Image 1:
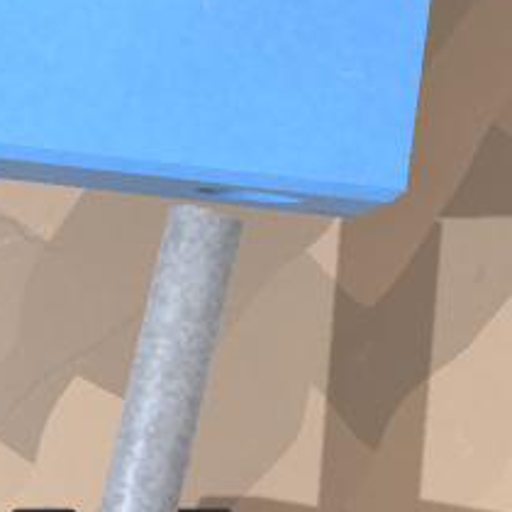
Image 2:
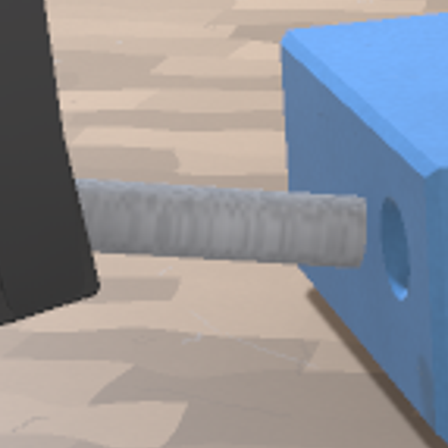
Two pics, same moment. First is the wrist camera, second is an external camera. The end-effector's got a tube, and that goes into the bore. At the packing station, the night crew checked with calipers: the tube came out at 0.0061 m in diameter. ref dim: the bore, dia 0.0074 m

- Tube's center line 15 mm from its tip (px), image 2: x=183, y=221
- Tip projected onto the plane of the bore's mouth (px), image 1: x=209, y=190
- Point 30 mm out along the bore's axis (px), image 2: x=38, y=296

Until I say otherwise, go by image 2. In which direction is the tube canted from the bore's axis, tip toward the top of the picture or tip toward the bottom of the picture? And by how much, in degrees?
11° down

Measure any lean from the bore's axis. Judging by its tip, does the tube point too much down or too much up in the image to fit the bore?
down
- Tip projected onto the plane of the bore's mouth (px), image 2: x=384, y=229

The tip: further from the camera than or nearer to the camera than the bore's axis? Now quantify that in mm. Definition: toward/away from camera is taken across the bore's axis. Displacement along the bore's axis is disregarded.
2.7 mm further

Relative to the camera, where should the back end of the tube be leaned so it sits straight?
Toward the camera

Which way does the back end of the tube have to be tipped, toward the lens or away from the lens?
Toward the lens
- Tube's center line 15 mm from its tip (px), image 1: x=164, y=399
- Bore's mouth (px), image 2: x=394, y=247
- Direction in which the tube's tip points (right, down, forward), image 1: [0.23, -0.97, 0.03]
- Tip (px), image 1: x=206, y=217
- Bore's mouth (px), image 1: x=247, y=195
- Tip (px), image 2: x=360, y=232
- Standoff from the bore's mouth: 2.1 mm

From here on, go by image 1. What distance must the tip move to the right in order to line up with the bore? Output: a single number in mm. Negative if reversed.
3.0

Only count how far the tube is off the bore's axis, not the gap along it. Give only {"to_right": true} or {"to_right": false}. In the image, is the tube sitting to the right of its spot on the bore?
{"to_right": false}
